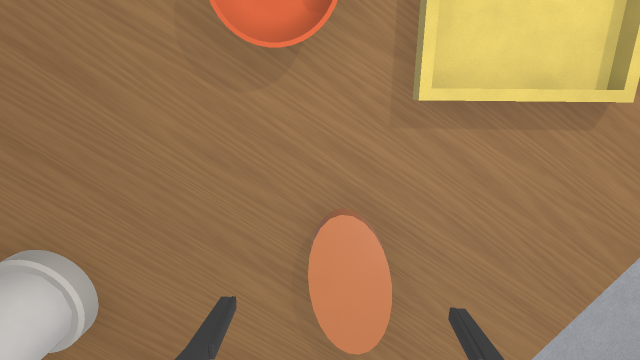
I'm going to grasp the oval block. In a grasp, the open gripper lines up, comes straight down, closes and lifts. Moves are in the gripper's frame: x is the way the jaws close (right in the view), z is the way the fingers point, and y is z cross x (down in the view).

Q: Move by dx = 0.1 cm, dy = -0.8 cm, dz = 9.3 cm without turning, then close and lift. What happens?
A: It slips out as the fingers close.

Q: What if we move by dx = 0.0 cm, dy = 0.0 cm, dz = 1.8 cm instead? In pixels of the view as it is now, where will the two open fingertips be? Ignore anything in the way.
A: (245, 282) and (437, 292)

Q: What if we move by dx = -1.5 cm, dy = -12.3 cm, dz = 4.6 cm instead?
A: (225, 53) and (423, 59)

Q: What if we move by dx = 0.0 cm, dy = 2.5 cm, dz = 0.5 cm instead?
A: (240, 336) and (439, 347)

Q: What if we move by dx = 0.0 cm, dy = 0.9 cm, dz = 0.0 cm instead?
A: (237, 318) and (446, 328)
